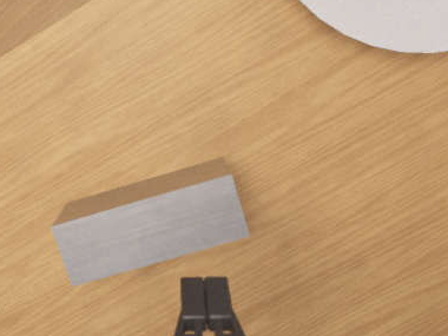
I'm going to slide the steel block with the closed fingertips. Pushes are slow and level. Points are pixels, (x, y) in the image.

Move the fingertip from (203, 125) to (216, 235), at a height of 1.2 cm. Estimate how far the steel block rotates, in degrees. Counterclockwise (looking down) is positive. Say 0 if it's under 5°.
-47

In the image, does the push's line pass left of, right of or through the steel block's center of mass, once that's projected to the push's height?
Right of it
